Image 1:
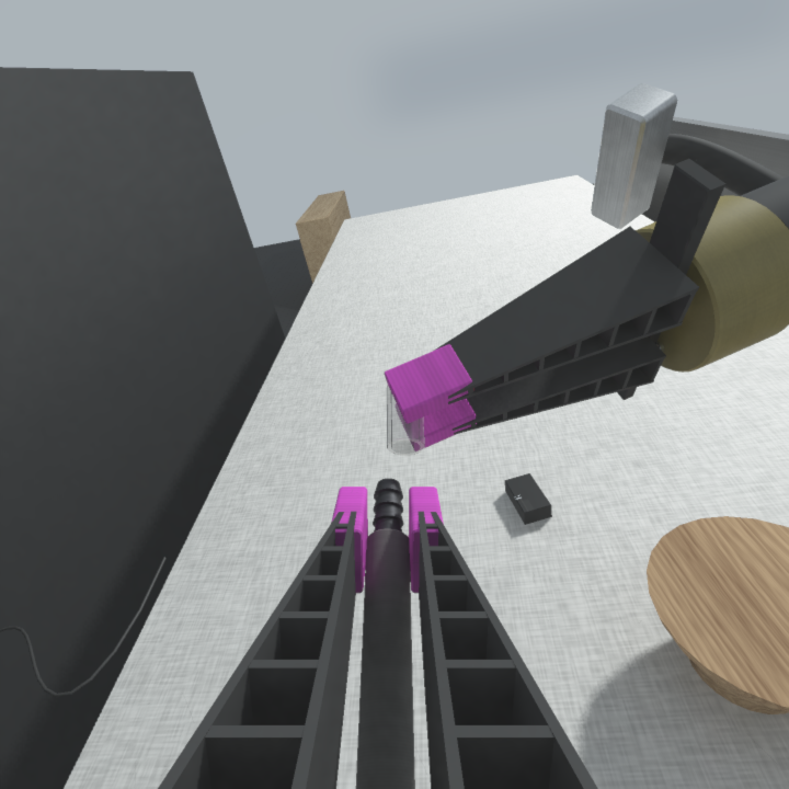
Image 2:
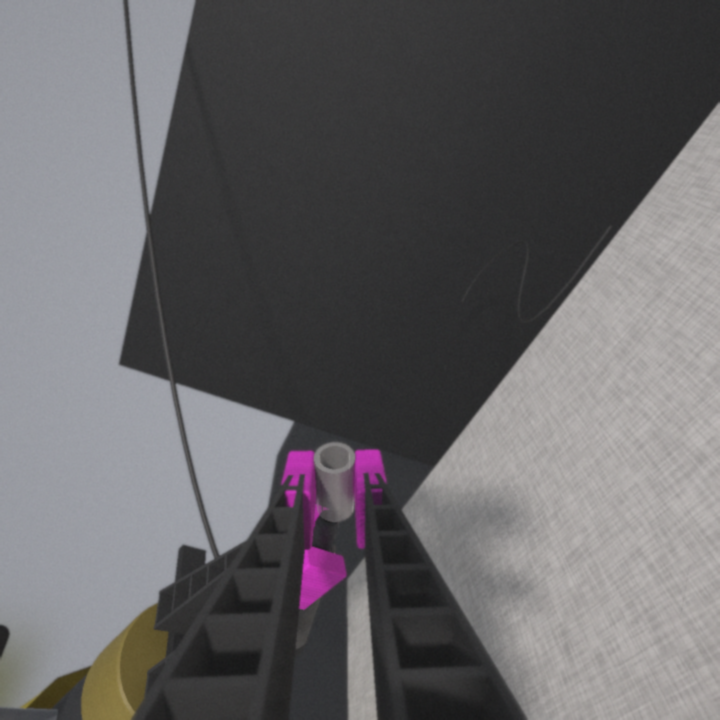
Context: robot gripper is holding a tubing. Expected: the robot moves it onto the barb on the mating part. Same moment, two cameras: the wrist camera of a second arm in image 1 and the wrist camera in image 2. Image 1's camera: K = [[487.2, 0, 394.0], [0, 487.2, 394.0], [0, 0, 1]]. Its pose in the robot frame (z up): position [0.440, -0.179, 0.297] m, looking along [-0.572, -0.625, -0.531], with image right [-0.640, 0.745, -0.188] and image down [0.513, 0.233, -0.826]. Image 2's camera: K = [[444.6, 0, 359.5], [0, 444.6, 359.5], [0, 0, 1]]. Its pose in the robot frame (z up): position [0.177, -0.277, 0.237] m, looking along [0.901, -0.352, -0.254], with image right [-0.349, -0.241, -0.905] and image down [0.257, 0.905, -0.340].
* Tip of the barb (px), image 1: [388, 484]
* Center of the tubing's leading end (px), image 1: [405, 447]
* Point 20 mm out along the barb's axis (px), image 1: [389, 440]
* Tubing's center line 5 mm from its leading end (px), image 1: [405, 435]
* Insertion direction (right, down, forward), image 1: [0.00, 0.71, -0.70]
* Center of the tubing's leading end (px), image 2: [335, 506]
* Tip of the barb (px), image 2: [329, 517]
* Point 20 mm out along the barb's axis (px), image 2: [338, 484]
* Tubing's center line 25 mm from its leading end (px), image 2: [334, 460]
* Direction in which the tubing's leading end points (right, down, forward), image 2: [-0.02, 0.82, 0.57]
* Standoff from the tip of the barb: 15.4 mm
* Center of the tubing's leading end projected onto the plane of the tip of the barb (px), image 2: [328, 531]
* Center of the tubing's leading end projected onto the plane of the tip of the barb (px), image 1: [406, 482]

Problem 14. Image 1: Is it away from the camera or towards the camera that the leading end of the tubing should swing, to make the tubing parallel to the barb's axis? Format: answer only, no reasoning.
Towards

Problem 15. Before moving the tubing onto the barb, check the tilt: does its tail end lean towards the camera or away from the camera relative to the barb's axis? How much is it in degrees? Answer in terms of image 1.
Towards, 12 degrees

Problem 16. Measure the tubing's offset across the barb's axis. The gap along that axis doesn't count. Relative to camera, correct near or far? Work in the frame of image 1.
Far

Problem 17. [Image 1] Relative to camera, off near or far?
Near

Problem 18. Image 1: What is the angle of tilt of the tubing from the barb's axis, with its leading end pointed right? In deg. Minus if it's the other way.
1

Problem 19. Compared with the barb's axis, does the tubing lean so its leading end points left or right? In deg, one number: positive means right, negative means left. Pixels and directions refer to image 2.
11

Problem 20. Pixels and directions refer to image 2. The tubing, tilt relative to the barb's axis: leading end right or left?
Right
